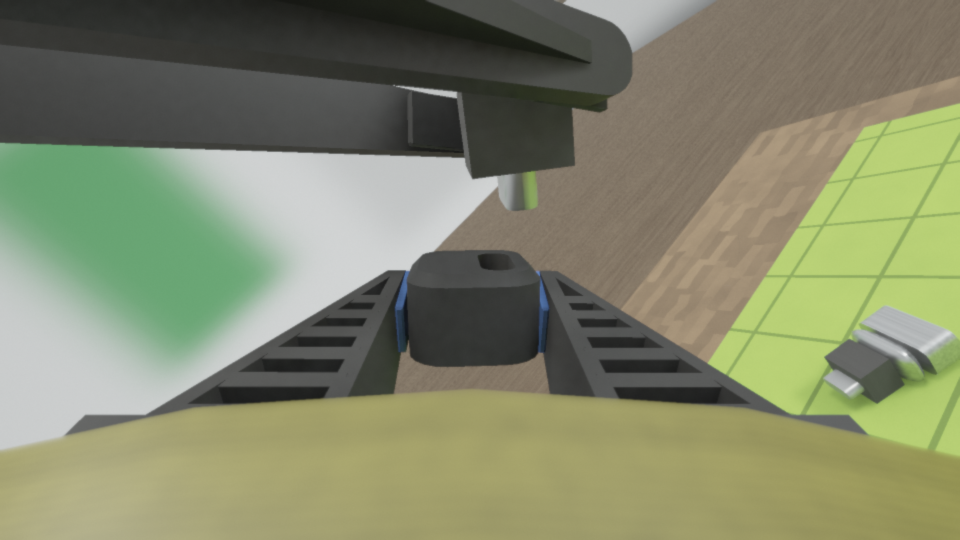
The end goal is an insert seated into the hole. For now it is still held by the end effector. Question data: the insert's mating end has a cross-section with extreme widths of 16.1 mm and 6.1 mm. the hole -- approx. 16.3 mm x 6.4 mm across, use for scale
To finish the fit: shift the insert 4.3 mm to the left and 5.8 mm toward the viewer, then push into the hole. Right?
Not yet. Swing the insert's rear end 6° to the right and 7° away from the viewer, pivoting on its tip. Then make that move, and guide it straight in.
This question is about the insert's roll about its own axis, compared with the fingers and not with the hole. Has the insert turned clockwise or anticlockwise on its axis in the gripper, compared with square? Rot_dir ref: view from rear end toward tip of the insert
clockwise
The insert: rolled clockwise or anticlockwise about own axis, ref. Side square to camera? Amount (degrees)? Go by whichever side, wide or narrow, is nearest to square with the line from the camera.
anticlockwise, 8°
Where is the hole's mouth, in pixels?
(495, 261)
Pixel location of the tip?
(517, 202)
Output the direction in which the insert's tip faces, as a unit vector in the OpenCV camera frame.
[0.12, 0.94, 0.33]
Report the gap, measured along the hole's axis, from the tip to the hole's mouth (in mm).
10.7 mm
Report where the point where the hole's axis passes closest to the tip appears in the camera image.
(495, 204)
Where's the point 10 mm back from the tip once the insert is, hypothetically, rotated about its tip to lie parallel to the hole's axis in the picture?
(518, 150)
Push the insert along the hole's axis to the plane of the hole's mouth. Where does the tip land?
(517, 255)
